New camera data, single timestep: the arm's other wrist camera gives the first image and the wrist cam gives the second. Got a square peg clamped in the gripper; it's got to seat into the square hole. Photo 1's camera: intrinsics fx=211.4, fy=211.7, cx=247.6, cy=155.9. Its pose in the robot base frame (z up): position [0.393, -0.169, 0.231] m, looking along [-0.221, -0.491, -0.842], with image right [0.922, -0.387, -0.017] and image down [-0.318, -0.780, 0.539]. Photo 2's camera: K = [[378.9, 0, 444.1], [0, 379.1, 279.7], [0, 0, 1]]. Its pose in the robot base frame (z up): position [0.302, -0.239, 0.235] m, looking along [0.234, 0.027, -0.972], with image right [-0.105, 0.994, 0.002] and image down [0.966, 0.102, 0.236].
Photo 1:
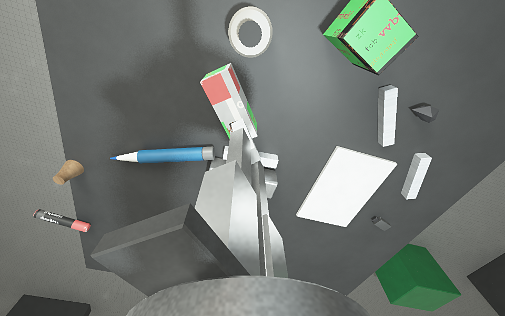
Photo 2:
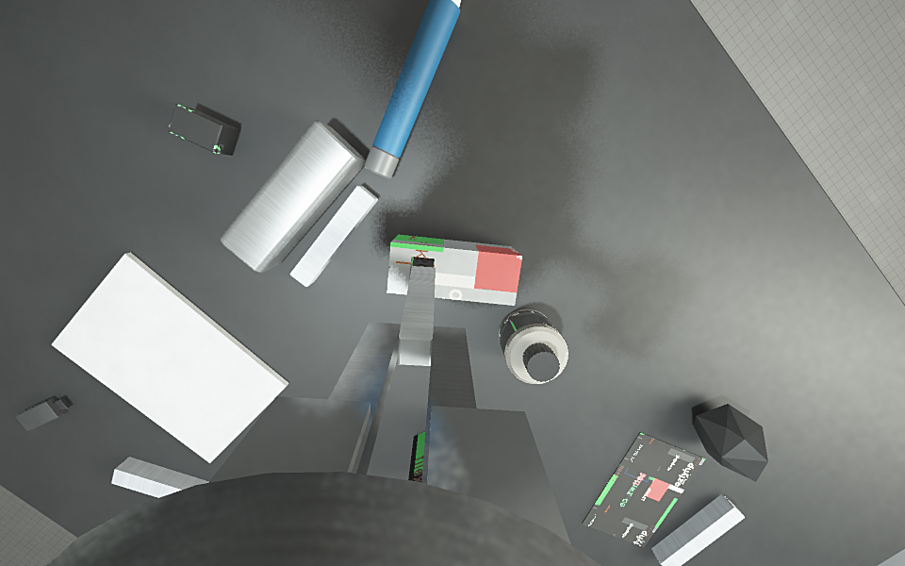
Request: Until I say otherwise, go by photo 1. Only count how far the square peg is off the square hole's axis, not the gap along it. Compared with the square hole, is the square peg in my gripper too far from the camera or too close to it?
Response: It's too close to the camera.
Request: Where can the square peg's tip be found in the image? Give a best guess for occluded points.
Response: [239, 126]
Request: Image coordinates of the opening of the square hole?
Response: [237, 126]
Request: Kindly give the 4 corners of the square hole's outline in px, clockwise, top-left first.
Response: [228, 123], [240, 119], [245, 130], [234, 134]
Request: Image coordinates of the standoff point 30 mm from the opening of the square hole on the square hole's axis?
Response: [235, 141]
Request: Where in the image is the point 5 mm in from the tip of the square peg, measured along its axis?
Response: [239, 127]
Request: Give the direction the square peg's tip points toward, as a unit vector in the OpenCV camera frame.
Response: [-0.15, -0.45, 0.88]
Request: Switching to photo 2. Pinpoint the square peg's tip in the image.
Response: [423, 276]
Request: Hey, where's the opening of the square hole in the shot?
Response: [421, 269]
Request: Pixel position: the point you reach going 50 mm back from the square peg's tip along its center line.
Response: [417, 326]
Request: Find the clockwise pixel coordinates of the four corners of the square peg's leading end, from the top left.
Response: [413, 266], [434, 268], [433, 286], [412, 285]
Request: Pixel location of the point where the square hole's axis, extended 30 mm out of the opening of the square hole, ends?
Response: [418, 282]
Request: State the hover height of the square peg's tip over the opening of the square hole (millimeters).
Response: 4 mm
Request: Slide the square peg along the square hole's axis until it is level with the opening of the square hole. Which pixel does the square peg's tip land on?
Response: [423, 275]
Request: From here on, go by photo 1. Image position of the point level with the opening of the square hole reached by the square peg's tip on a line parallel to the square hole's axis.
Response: [239, 124]
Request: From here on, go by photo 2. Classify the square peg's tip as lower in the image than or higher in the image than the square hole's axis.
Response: Lower
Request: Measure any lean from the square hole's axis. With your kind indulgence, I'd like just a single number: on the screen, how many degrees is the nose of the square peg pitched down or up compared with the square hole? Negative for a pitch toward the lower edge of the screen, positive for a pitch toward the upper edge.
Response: +11°
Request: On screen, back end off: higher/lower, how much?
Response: Lower, 11°
